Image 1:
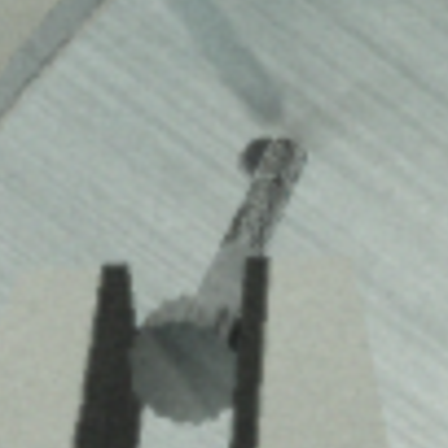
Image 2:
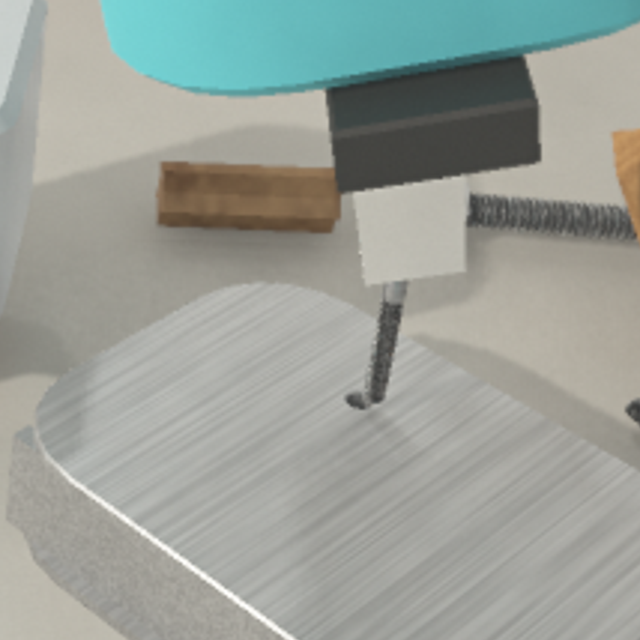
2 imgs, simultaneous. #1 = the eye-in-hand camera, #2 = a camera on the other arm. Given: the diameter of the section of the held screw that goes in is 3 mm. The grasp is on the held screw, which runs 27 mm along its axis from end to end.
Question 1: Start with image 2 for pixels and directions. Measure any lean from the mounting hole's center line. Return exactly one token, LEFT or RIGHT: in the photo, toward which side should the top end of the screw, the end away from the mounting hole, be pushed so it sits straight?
RIGHT
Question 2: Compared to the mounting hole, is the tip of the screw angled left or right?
Right.
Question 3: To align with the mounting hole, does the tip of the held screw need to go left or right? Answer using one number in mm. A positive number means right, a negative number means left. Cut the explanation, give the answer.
-1.7
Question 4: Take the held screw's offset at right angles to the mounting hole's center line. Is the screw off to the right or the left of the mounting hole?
It's off to the right.
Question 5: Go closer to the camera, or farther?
Farther.
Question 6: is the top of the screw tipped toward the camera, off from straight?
no
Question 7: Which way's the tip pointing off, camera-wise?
Toward the camera.
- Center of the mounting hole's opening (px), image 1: [264, 160]
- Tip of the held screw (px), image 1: [287, 154]
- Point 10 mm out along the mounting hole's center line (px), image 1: [254, 228]
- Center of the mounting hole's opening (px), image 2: [359, 399]
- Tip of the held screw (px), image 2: [373, 398]
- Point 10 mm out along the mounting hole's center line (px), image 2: [375, 339]
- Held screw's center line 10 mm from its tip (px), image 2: [386, 330]
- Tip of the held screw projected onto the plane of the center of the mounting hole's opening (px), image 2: [370, 409]
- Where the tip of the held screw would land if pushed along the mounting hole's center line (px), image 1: [289, 143]
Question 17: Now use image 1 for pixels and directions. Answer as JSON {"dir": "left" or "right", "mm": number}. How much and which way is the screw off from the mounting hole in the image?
{"dir": "right", "mm": 1.6}
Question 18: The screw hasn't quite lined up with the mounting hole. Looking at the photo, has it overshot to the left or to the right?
It has overshot to the right.
